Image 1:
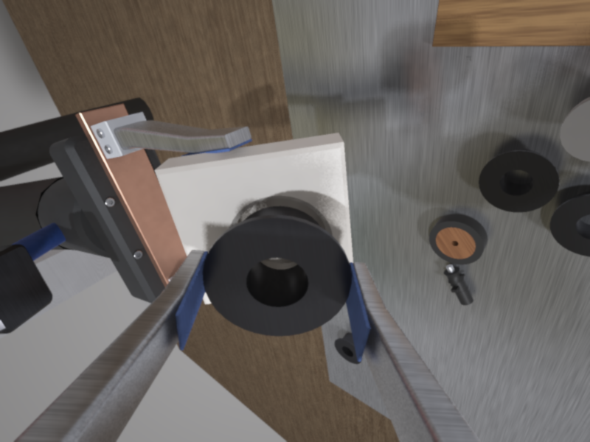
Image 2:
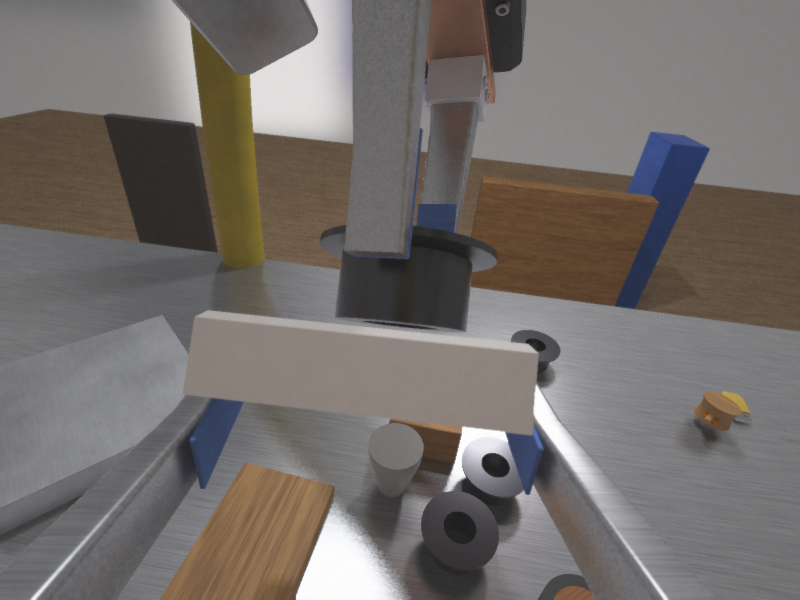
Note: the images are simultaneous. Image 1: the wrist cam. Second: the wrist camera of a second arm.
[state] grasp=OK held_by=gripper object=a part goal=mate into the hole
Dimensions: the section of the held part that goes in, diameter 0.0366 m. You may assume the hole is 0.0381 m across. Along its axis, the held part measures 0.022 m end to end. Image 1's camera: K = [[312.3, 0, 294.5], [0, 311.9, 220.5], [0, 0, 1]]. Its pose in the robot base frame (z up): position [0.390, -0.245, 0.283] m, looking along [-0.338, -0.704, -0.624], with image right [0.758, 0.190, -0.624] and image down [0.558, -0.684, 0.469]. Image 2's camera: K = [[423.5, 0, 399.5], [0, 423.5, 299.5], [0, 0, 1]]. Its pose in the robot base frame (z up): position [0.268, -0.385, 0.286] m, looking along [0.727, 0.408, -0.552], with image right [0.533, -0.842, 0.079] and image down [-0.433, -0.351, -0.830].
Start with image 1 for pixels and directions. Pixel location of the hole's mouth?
x=280, y=244
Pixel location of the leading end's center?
x=280, y=248
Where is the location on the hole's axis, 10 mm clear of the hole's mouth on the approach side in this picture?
x=279, y=258
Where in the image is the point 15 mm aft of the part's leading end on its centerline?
x=278, y=271
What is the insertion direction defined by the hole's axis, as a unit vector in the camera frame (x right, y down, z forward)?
[0.00, -0.47, 0.88]
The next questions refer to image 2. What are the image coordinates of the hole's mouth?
x=398, y=334
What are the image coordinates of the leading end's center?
x=400, y=325
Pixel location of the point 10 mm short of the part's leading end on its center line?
x=404, y=289
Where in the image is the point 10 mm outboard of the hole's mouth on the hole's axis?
x=402, y=299
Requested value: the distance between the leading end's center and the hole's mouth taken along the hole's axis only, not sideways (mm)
2.6
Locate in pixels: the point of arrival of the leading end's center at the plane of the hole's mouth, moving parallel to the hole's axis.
x=399, y=334
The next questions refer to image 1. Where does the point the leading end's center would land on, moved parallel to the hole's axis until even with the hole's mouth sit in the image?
x=280, y=244
